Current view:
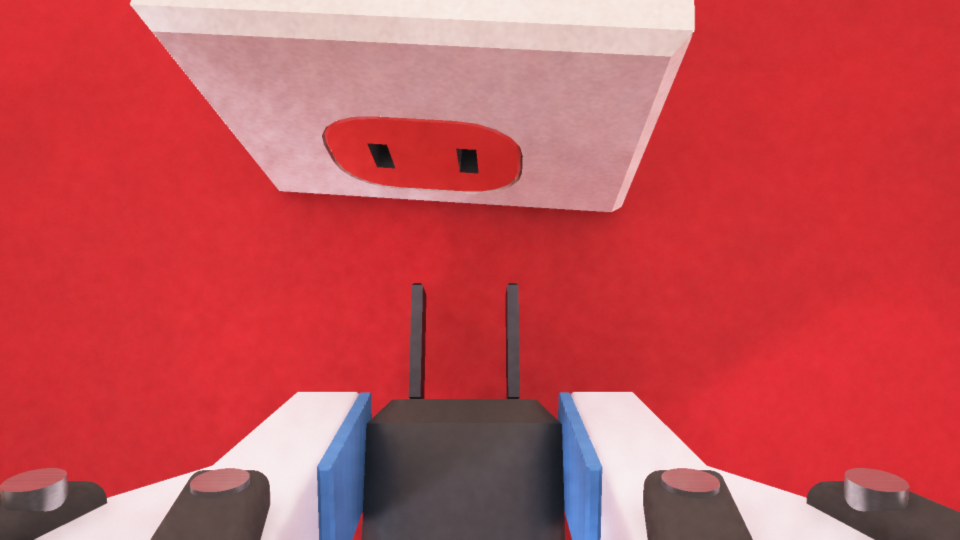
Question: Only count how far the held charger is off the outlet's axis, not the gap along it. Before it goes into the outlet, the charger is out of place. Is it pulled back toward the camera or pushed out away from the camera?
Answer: Pulled back
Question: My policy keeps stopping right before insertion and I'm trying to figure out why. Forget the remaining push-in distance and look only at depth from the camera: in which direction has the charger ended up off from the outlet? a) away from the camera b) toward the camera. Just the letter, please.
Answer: b
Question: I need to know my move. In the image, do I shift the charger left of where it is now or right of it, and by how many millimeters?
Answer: Left of it, 7.7 mm
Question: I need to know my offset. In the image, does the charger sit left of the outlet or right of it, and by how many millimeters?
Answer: Right of it, 7.7 mm
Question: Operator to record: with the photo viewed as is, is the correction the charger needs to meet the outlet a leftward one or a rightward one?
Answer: Leftward
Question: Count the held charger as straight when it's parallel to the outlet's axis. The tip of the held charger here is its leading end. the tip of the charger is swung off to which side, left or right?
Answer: left
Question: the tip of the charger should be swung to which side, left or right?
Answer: right
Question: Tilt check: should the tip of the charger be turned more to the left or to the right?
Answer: right
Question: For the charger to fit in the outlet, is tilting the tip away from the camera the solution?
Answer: Yes
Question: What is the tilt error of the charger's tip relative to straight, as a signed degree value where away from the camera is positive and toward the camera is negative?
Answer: -2.0°
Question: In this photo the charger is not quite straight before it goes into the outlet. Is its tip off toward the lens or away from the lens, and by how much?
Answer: Toward the lens, 2.0°
